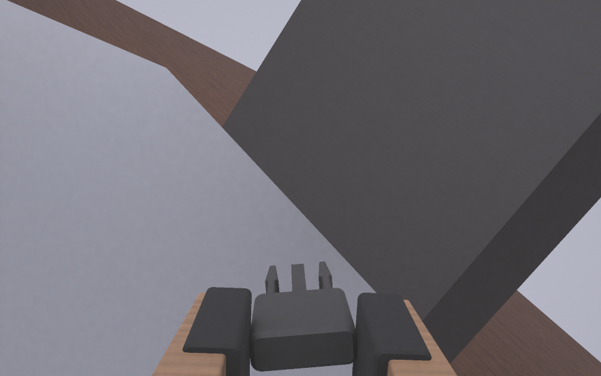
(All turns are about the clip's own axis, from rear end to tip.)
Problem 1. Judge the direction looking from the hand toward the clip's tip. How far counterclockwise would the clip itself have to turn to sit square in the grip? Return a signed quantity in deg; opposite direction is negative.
-6.7

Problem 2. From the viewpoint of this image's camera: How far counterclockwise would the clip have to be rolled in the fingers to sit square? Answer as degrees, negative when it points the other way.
-6.7
